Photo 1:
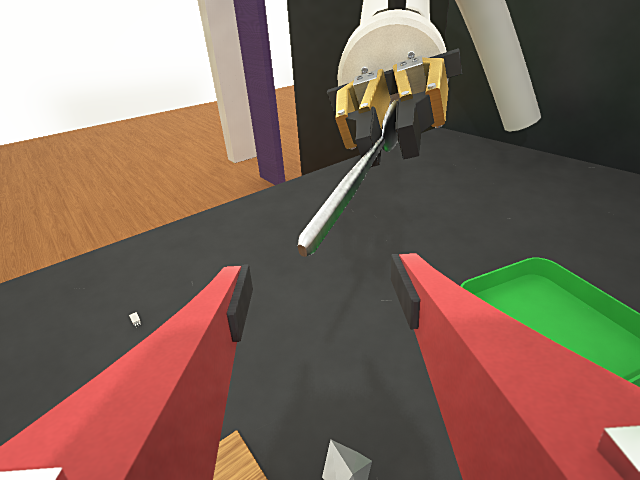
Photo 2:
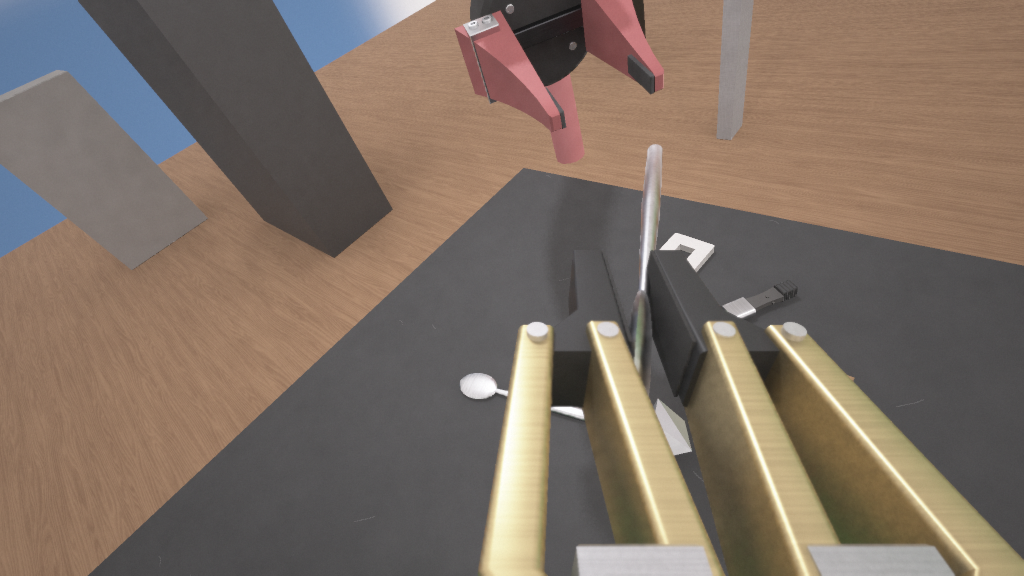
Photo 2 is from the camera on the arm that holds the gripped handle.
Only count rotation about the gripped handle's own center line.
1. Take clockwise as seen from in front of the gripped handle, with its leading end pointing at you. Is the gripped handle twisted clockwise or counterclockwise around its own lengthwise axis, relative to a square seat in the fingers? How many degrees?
Clockwise, 11.6 deg

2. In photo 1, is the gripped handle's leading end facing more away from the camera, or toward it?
Toward
